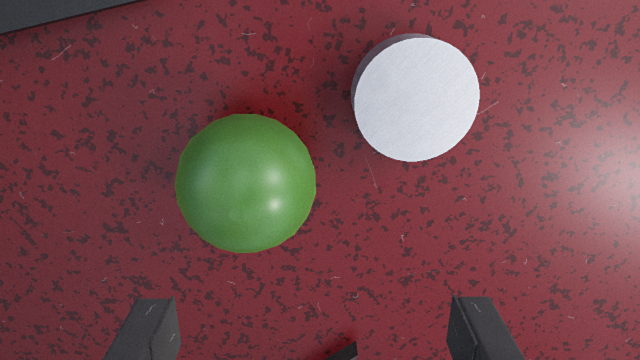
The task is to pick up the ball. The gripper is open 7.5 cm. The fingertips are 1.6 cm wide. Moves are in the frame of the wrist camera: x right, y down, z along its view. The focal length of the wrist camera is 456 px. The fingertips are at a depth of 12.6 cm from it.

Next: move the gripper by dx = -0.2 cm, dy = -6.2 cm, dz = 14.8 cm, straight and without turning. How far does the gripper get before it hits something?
About 7.9 cm

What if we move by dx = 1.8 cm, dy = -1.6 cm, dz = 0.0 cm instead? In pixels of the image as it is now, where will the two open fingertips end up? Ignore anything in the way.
[244, 262] and [514, 261]

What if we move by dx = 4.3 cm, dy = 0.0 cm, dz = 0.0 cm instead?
[335, 320] and [605, 318]
